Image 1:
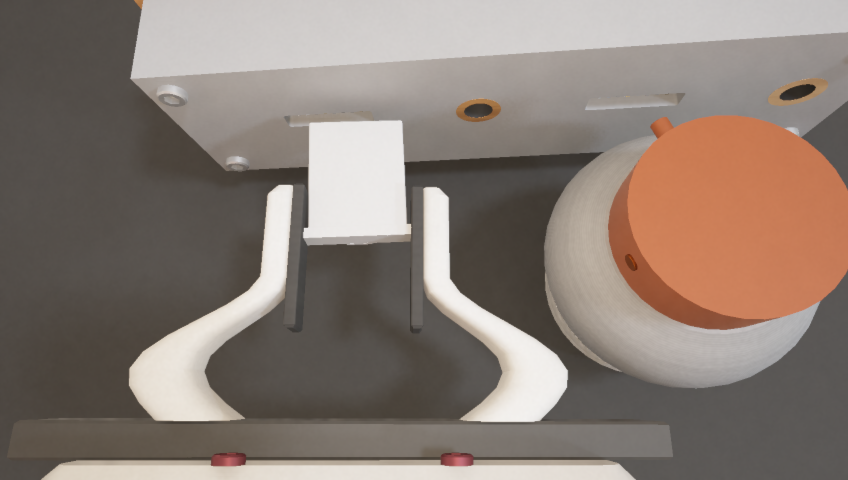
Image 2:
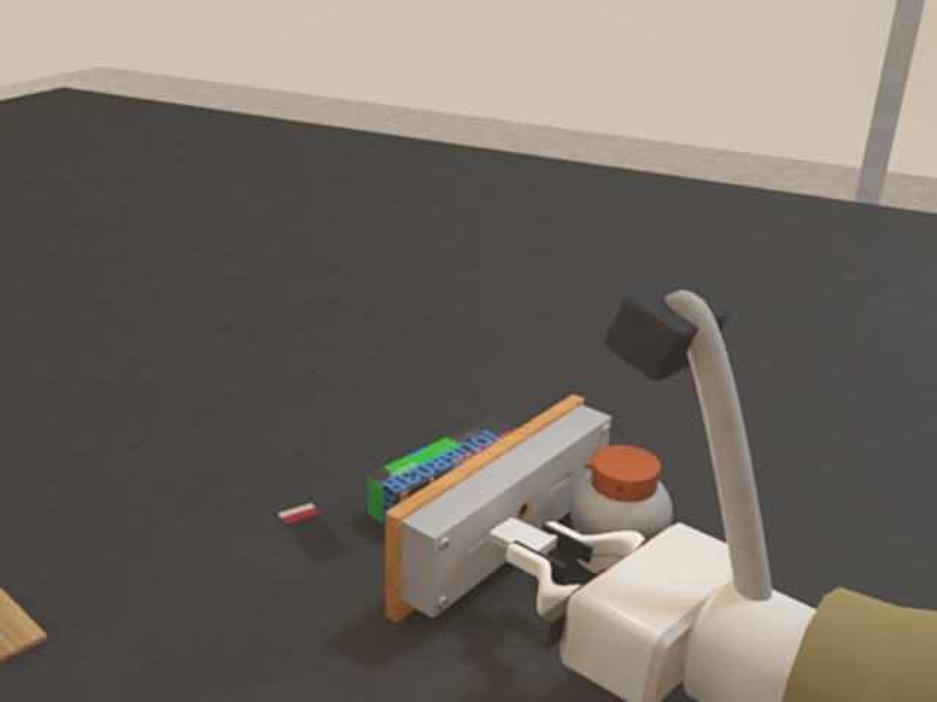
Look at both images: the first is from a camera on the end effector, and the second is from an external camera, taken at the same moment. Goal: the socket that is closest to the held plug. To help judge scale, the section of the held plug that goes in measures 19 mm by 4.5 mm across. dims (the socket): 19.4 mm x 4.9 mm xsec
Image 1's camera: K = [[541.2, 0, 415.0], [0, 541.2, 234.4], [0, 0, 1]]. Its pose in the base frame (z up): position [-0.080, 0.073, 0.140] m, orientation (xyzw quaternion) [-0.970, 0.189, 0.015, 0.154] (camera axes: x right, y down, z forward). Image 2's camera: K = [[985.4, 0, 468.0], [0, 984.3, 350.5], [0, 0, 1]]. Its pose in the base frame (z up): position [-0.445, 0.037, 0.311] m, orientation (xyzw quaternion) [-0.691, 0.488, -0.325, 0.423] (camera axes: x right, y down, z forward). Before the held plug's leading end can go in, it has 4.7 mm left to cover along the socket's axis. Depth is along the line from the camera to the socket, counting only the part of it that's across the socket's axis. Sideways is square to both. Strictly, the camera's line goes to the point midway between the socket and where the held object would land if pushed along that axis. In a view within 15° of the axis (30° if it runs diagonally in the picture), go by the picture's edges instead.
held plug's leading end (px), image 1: (356, 126)
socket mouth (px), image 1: (329, 119)
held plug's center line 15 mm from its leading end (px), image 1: (357, 193)
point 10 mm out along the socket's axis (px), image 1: (327, 160)
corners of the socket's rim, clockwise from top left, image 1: (282, 116), (371, 110), (374, 122), (289, 126)
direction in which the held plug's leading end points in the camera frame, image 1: [-0.05, -0.95, 0.30]
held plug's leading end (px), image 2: (499, 528)
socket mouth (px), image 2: (481, 540)
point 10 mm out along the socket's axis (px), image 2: (499, 548)
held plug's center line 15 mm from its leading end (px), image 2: (526, 541)
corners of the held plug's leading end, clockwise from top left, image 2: (488, 531), (511, 517), (510, 525), (487, 540)
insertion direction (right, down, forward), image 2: [-0.78, -0.30, 0.55]
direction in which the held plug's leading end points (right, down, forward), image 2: [-0.80, -0.29, 0.53]
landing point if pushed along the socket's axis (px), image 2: (491, 524)
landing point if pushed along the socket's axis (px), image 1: (356, 105)
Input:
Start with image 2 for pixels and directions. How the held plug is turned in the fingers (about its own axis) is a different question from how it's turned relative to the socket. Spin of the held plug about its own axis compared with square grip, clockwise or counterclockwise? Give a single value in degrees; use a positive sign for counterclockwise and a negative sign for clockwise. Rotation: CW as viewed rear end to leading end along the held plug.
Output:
0
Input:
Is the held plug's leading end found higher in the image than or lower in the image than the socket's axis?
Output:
higher
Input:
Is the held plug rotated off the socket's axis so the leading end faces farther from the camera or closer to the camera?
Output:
closer
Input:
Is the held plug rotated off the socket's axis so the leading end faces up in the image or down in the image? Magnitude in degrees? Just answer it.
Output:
1 degree down
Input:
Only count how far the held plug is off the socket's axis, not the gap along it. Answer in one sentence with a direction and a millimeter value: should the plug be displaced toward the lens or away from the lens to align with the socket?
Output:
It should be displaced 2.0 mm toward the lens.
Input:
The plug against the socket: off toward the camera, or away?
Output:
away
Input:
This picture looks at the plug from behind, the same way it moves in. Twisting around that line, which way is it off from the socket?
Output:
Clockwise.
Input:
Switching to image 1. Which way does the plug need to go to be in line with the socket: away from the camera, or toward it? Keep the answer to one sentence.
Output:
It needs to go away from the camera.
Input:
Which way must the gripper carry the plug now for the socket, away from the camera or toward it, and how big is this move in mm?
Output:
Away from the camera, 6.3 mm.
